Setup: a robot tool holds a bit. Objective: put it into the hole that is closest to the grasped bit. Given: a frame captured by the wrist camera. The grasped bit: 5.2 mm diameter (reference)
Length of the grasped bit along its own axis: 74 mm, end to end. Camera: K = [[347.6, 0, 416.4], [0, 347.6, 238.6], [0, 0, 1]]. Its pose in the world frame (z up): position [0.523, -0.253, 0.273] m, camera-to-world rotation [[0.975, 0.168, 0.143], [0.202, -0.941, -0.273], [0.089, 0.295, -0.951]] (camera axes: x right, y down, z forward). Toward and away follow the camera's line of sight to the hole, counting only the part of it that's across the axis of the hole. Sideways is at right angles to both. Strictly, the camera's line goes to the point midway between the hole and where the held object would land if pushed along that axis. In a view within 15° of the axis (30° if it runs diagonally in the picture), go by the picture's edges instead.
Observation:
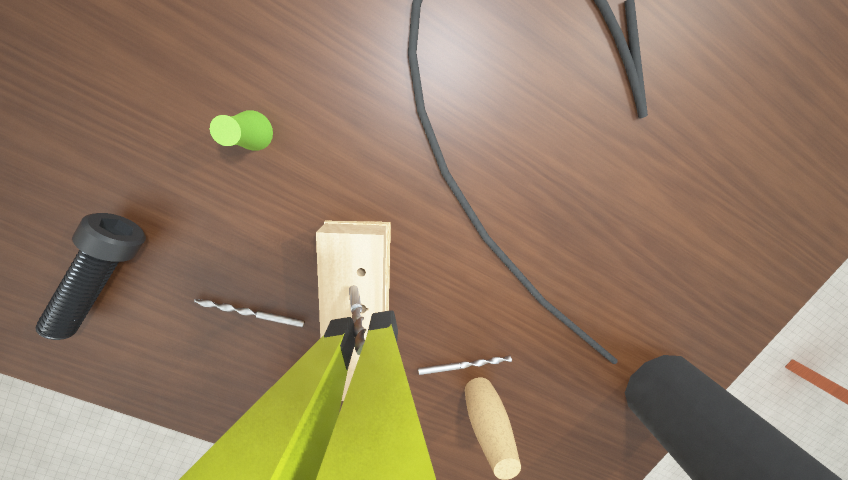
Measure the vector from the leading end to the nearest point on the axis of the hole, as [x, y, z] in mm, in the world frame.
[0.5, -1.2, 0.0]
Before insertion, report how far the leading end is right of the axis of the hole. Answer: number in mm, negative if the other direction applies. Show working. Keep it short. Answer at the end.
Leading end at (353, 289), hole at (361, 272)
Gap along the axis ≈ 27.4 mm
Pushed straight in, it lands at (360, 270)
Its miss has a component of 1.1 px left
Scale that way ≈ 1.63 px/mm
Offset = 1.1 / 1.63 = 0.7 mm
Answer: -0.7
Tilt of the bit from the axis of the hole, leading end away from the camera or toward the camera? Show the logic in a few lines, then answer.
Leading end at (353, 289)
50 mm back along its center line: (358, 322)
If it were straight, that would be at (333, 342)
The difference has a component of 24.4 px toward the camera
At about 2.16 px/mm, that's 24.4 / 2.16 = 11.3 mm
Its back end leans asin(11.3 / 50) = 13° that way, so its leading end points away from the camera
Answer: away
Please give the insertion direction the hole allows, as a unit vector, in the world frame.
[0.08, 0.01, -1.00]
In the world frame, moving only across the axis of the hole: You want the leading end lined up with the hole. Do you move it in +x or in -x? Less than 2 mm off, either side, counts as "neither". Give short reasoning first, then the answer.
Move right ≈ 0.7 mm, along [0.98, -0.17, 0.07]
Move away from the camera ≈ 1.1 mm, along [-0.17, -0.99, -0.03]
x: 0.7 × 0.98 + 1.1 × -0.17 = 0.5 mm
Answer: neither
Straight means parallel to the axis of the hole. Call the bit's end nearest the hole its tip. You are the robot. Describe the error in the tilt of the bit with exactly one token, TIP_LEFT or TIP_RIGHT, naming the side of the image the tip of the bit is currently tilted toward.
TIP_LEFT
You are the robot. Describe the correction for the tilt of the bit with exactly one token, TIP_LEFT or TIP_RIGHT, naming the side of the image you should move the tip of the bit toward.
TIP_RIGHT
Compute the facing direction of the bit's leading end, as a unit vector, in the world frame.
[-0.10, -0.19, -0.98]
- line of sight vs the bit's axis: 16°
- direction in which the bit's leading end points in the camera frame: [-0.22, -0.13, 0.97]
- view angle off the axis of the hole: 24°
